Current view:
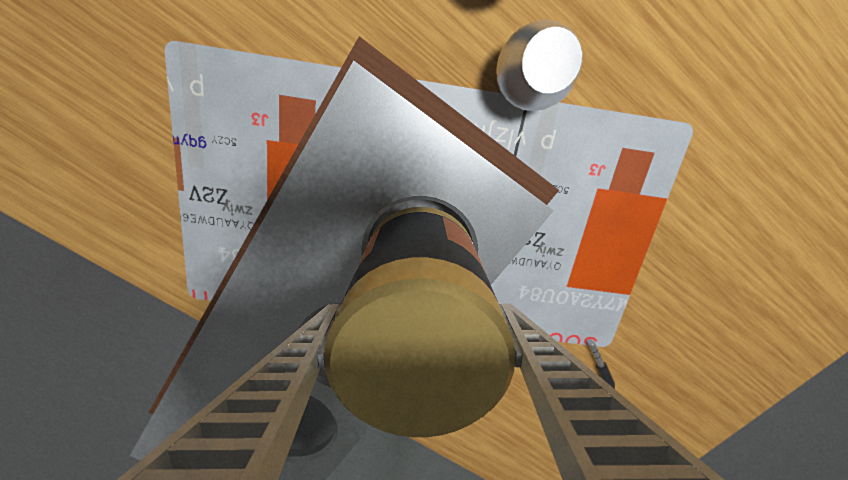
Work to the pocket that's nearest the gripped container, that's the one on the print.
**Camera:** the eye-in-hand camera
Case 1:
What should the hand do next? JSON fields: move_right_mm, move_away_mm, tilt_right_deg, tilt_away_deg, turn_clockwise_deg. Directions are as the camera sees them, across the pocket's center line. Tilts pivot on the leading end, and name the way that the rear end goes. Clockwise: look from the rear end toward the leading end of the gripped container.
{"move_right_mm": -0.3, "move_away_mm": -0.4, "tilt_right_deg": 0, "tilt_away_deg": 0, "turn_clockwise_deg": 0}
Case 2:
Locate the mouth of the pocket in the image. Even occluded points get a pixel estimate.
(419, 253)
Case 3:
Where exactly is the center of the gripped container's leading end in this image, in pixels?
(420, 257)
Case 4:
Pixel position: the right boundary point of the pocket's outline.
(473, 253)
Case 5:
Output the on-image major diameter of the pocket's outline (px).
108 px
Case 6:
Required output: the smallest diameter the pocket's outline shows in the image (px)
100 px
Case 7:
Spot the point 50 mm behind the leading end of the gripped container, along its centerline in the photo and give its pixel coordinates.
(420, 320)
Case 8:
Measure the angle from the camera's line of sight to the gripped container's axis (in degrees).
22 degrees
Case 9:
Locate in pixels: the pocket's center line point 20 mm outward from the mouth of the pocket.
(419, 272)
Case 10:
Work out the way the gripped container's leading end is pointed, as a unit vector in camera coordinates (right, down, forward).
[-0.01, -0.33, 0.94]
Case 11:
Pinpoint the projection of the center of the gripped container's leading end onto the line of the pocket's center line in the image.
(419, 256)
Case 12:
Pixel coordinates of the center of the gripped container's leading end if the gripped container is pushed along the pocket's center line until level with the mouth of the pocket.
(420, 254)
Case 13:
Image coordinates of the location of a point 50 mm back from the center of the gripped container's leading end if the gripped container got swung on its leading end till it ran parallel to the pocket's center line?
(420, 320)
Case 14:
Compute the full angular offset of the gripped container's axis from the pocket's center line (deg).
0 degrees
